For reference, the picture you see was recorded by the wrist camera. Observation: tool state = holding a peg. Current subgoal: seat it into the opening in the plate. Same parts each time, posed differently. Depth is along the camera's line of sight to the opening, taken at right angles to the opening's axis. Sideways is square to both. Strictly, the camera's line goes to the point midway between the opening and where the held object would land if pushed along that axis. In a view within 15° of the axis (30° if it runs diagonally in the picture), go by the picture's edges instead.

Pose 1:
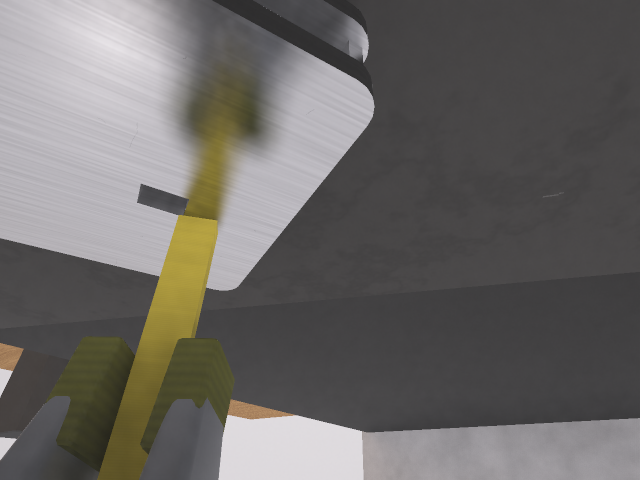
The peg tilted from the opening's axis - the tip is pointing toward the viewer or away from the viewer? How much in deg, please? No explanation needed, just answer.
0°
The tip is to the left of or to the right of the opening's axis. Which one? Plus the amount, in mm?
Right, 9 mm
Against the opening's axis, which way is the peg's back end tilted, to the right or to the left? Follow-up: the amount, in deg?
0°
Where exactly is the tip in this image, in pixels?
(199, 225)
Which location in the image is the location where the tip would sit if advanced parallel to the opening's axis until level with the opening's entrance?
(199, 224)

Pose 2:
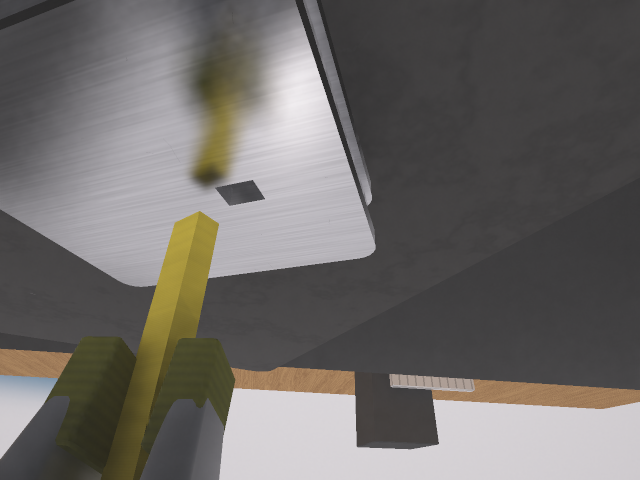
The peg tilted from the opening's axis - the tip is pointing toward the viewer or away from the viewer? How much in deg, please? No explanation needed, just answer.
Toward, 1°
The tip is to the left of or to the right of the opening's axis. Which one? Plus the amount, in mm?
Left, 8 mm
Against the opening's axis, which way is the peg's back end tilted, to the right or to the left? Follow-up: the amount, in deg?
0°
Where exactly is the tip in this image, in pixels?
(196, 223)
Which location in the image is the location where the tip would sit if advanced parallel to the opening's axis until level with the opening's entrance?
(203, 199)

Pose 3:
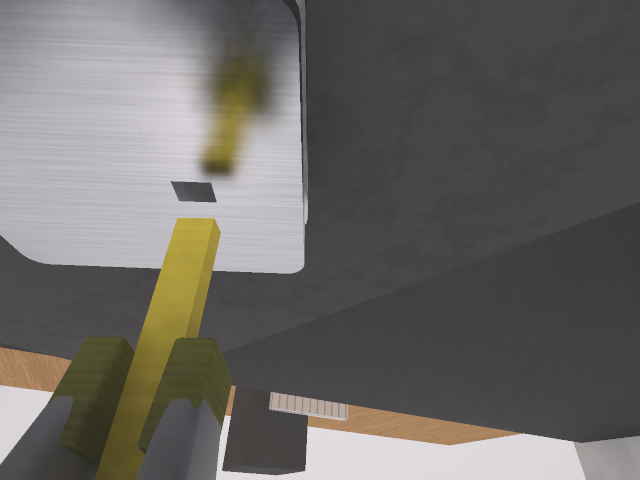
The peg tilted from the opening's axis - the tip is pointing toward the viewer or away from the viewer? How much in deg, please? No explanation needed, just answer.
Toward, 2°
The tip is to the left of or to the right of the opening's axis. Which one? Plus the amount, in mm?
Right, 3 mm
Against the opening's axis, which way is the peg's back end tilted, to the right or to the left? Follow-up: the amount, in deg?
Right, 1°
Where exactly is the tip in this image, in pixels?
(199, 225)
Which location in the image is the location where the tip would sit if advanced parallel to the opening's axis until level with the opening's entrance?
(208, 195)

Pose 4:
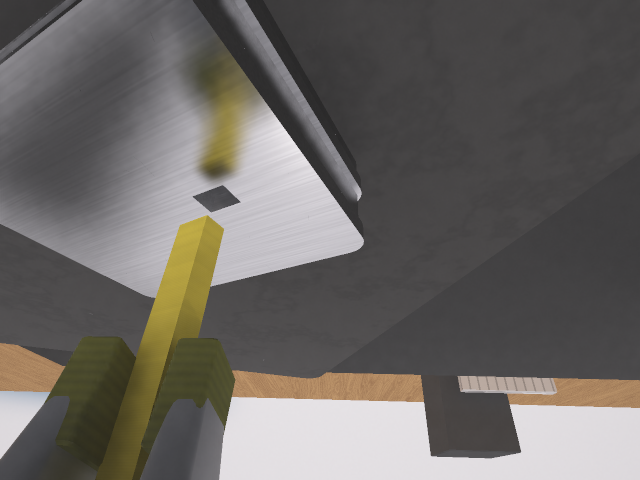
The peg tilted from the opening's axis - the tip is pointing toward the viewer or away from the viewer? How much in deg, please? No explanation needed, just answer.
Away, 1°
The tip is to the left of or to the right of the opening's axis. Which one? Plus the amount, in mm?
Left, 2 mm
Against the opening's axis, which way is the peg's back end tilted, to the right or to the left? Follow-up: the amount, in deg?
Left, 1°
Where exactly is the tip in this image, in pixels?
(202, 227)
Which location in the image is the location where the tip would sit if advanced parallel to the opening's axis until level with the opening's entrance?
(209, 198)

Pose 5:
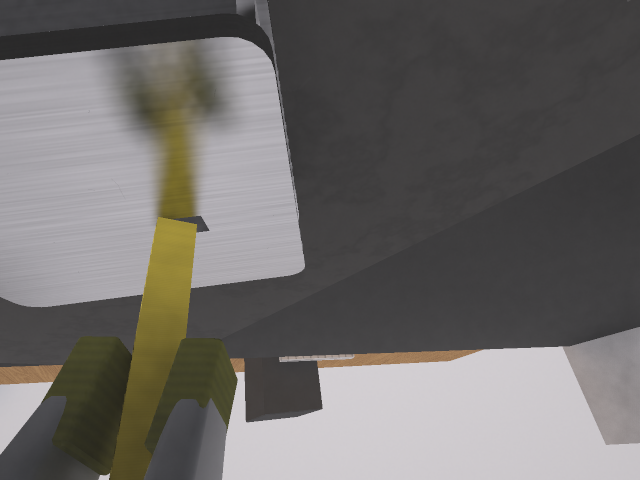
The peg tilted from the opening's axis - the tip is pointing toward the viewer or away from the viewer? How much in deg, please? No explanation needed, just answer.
Away, 6°
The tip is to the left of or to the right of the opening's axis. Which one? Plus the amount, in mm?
Left, 2 mm
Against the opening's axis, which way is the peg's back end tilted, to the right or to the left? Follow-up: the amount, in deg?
Left, 3°
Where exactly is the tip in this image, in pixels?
(175, 228)
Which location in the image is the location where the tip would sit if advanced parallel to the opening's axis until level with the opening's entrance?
(175, 225)
